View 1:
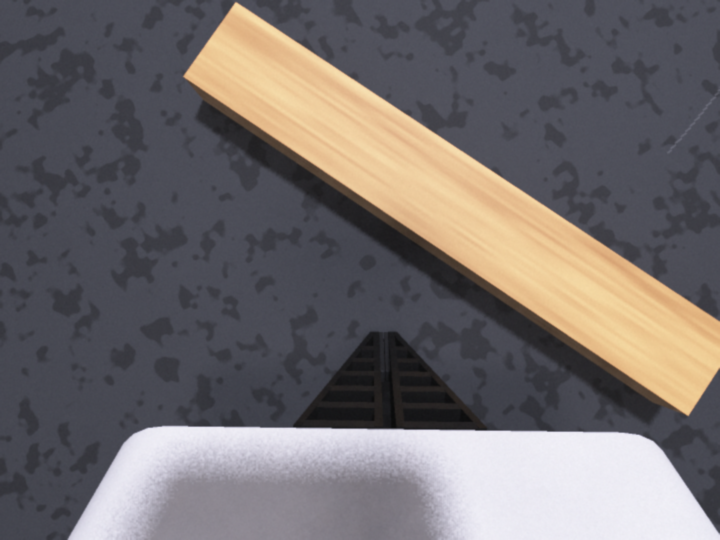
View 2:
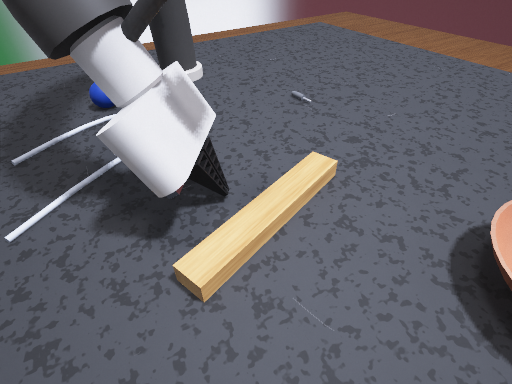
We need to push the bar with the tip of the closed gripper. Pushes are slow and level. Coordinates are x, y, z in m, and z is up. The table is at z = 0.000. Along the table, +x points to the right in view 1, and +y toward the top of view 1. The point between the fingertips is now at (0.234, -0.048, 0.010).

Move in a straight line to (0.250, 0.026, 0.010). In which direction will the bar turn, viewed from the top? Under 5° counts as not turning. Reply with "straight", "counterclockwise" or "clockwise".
clockwise

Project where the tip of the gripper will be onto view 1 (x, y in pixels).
(427, 131)
